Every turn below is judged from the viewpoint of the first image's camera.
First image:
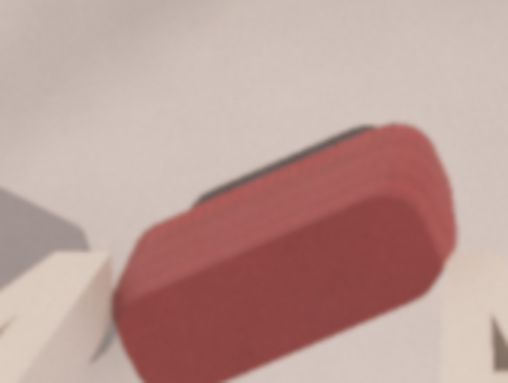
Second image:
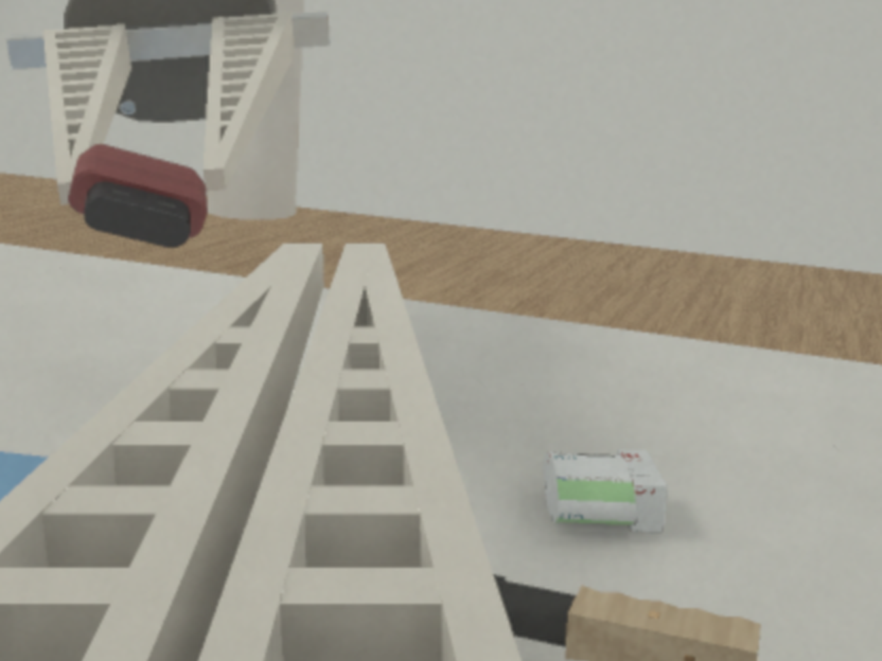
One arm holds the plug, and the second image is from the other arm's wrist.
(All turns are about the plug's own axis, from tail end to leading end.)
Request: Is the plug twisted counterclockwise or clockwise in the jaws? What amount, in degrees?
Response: counterclockwise, 24°
